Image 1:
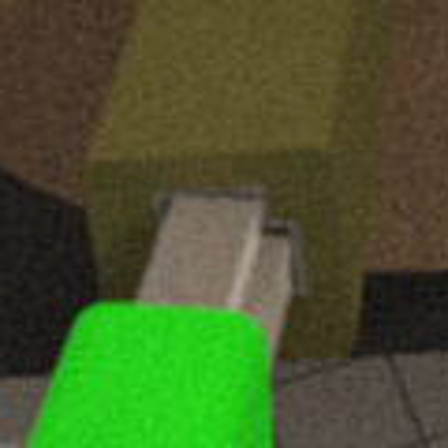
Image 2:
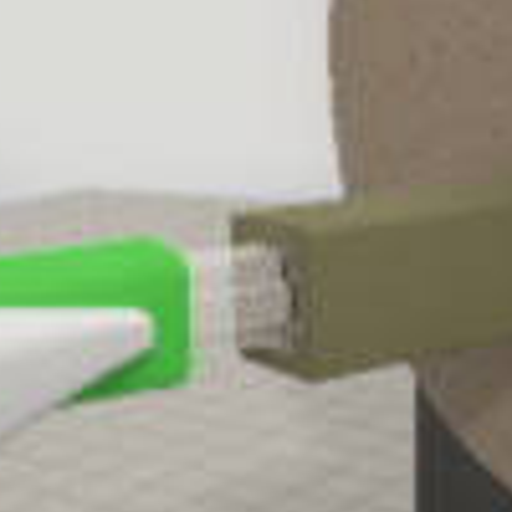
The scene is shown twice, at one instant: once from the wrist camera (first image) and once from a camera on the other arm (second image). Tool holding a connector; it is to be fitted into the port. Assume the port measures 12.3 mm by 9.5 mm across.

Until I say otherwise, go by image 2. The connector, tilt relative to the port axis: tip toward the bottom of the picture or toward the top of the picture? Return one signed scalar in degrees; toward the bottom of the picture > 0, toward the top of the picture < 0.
+1
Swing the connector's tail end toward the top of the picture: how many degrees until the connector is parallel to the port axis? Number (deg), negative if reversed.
-1
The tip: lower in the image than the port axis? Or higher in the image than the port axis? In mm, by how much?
0.6 mm higher
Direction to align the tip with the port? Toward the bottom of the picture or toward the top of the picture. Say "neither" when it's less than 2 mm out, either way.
neither
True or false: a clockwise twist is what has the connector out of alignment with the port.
True
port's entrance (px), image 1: (219, 261)
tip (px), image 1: (220, 257)
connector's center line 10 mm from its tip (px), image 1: (192, 348)
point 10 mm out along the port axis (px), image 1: (198, 352)
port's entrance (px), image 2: (271, 297)
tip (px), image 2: (270, 292)
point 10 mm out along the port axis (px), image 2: (206, 309)
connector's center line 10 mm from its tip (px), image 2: (202, 303)
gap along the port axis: 0.4 mm
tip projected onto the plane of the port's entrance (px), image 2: (272, 292)
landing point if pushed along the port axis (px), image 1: (221, 254)
